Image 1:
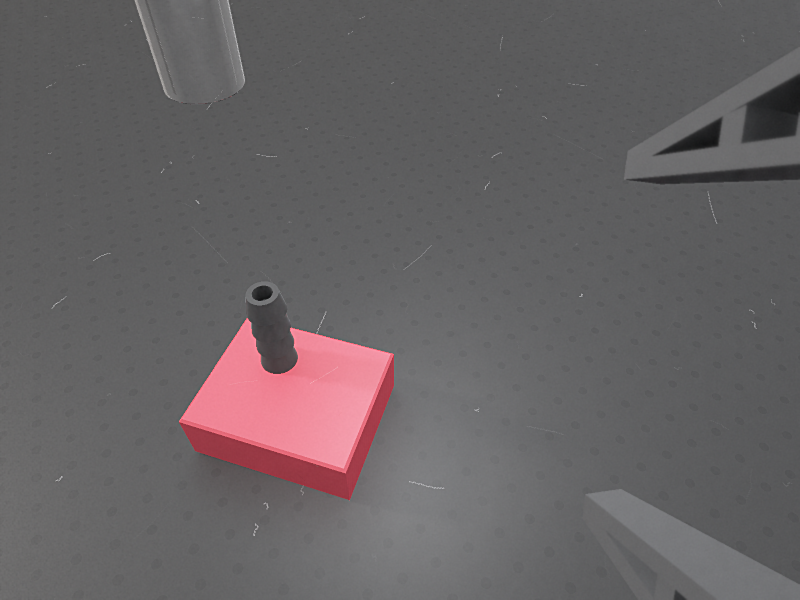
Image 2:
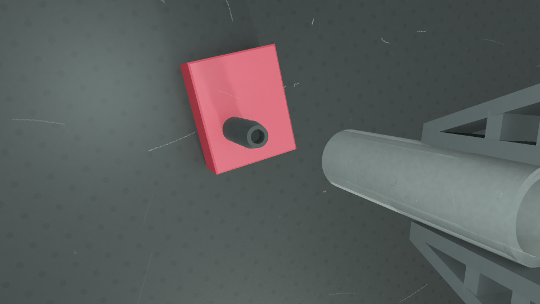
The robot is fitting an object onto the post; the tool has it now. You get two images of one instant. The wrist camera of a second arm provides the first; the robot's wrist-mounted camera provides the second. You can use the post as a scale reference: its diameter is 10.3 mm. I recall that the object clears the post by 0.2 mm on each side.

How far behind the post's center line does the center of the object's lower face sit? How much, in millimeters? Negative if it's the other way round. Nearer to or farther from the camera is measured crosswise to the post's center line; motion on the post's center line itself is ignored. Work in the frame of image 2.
0.9
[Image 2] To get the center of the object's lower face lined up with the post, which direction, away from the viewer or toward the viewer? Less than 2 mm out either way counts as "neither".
neither
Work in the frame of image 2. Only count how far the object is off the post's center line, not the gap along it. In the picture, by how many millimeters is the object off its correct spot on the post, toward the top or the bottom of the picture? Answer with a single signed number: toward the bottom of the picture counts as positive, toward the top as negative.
-1.3 mm
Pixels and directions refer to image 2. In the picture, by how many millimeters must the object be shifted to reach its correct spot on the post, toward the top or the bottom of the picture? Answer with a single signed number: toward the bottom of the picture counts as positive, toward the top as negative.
+1.3 mm
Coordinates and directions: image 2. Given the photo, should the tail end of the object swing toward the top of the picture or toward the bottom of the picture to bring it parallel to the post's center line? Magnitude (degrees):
0 deg
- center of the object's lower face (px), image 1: (205, 85)
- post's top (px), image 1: (262, 293)
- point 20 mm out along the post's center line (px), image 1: (245, 230)
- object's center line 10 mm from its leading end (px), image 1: (189, 25)
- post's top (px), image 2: (257, 136)
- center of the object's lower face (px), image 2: (347, 158)
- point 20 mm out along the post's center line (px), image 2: (281, 144)
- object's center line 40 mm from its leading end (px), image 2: (510, 206)
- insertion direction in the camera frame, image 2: [-0.38, -0.15, 0.91]
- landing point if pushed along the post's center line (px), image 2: (261, 133)
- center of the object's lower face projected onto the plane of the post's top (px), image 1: (261, 298)
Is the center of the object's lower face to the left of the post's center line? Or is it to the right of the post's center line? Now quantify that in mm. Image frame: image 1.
left, 0.4 mm
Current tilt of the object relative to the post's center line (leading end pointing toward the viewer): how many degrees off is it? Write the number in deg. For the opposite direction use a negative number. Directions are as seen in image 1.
0
